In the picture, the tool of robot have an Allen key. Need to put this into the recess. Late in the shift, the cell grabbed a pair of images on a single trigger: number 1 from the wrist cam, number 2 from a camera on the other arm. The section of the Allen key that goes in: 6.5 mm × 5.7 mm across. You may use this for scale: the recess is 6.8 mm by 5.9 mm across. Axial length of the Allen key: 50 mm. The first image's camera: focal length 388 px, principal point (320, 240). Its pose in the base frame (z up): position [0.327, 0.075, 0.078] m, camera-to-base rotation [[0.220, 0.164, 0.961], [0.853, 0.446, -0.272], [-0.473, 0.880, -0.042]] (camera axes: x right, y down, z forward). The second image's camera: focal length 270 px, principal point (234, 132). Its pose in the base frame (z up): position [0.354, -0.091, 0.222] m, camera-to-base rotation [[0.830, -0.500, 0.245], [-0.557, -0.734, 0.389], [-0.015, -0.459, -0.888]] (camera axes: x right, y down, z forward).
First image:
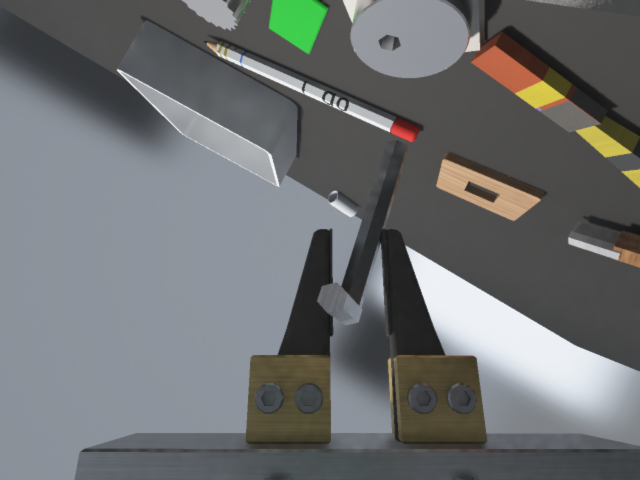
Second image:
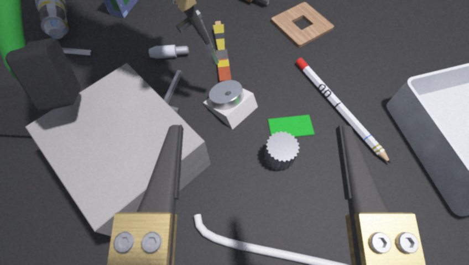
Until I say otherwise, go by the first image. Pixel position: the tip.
(397, 145)
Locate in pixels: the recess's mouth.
(389, 43)
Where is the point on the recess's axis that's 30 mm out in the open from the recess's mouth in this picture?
(374, 138)
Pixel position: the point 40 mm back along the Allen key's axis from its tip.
(354, 285)
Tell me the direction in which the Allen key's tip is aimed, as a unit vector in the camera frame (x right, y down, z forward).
[0.31, -0.92, 0.25]
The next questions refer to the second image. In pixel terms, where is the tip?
(215, 62)
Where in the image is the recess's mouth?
(227, 93)
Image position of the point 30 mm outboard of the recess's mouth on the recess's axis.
(218, 67)
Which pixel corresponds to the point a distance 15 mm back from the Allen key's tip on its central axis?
(210, 49)
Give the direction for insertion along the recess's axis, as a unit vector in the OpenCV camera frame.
[0.26, 0.65, 0.72]
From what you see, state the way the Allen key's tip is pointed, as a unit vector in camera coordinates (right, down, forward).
[0.26, 0.52, 0.81]
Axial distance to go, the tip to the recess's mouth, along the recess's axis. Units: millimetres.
31 mm
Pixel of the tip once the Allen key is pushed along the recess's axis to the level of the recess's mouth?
(226, 89)
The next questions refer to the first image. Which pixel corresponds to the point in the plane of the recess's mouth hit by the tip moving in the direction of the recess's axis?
(411, 47)
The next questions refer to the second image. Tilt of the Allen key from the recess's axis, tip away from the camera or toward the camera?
Away
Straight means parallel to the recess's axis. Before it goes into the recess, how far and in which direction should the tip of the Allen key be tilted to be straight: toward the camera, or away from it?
9° toward the camera
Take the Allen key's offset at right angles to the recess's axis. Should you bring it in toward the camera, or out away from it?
In toward the camera
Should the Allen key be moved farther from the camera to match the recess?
No
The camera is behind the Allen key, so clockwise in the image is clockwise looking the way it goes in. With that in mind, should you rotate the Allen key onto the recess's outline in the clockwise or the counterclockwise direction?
Rotate it in the counterclockwise direction.
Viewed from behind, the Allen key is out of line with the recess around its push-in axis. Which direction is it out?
Clockwise
